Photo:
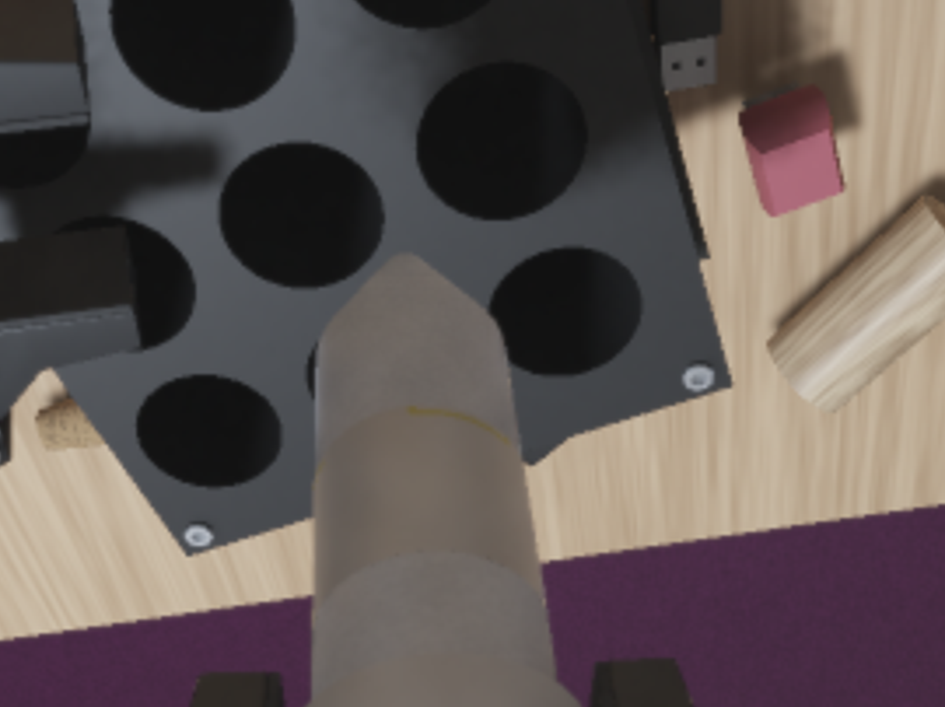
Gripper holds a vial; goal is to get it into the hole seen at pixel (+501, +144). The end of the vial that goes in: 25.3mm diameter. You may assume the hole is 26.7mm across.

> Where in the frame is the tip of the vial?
(404, 272)

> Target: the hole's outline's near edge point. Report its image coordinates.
(495, 62)

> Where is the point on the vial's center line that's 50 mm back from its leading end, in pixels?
(420, 498)

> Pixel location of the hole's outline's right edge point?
(587, 134)

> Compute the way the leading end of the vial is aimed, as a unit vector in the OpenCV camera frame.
[-0.05, -0.70, 0.72]

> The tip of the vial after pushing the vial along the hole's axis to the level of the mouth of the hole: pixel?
(400, 181)

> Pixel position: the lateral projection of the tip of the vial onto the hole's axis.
(515, 234)

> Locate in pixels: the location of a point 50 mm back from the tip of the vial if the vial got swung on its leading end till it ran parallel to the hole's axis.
(416, 505)

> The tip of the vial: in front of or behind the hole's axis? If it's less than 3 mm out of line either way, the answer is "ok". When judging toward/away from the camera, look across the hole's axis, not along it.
Behind

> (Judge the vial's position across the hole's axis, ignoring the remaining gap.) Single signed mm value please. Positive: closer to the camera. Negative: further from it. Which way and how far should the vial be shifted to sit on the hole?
4.1

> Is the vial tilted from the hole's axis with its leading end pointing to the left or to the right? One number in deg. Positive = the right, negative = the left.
-1

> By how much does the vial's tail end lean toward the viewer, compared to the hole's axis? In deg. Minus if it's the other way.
1

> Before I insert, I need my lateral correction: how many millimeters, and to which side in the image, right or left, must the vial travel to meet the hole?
16.3 mm, right

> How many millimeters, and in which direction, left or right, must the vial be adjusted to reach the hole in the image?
16.3 mm, right
